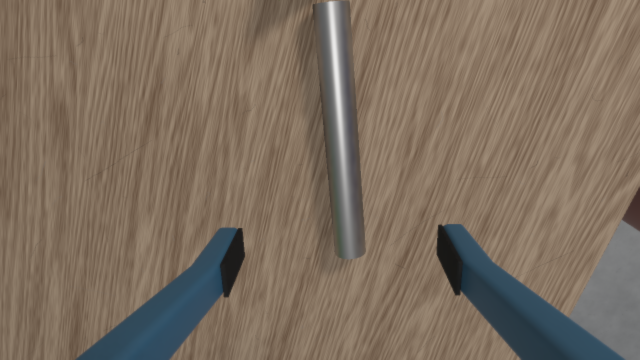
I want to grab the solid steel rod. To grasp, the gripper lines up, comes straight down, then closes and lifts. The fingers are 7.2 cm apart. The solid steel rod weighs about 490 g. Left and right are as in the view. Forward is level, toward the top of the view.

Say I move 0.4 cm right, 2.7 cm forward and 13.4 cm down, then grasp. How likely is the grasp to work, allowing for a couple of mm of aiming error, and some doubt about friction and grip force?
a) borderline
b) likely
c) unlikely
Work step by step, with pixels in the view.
Open fingertips: (288, 110) and (400, 107)
Their height above the table: 0.7 cm
Way in: clear.
The fingers overlap it by 1.5 cm from their tips.
Width at the pads: 2.2 cm
Once gripped, the pads press on it head-on.
Weight: about 490 g
Center of mass: (341, 138), 1.8 cm horizontally from the middle of where it's gripped
The pads can hold that.
Answer: b

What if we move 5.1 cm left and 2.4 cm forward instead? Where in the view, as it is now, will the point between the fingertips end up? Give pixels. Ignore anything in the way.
(198, 178)

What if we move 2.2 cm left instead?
(281, 240)
